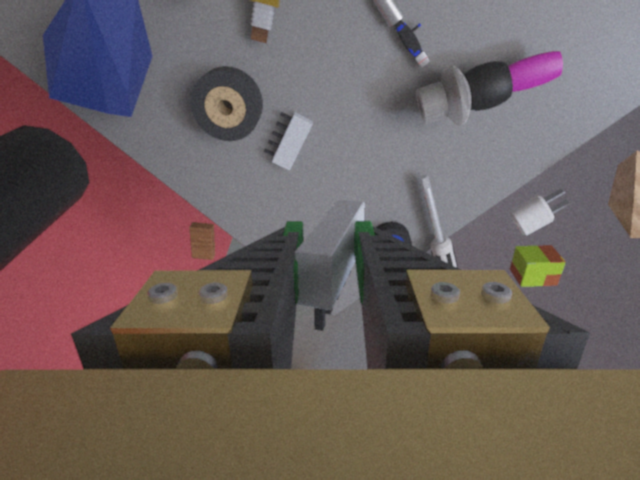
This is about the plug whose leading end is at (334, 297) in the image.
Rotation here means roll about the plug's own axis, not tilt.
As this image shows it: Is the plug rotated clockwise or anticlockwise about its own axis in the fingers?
clockwise
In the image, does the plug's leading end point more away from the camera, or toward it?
away
